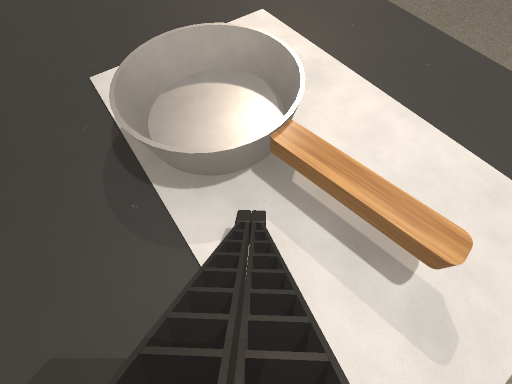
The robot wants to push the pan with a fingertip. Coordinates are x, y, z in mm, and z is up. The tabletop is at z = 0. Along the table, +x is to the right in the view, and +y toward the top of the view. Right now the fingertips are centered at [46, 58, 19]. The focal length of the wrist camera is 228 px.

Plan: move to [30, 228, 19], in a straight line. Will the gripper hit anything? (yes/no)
yes

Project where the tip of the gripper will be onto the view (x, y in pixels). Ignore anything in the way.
[237, 52]
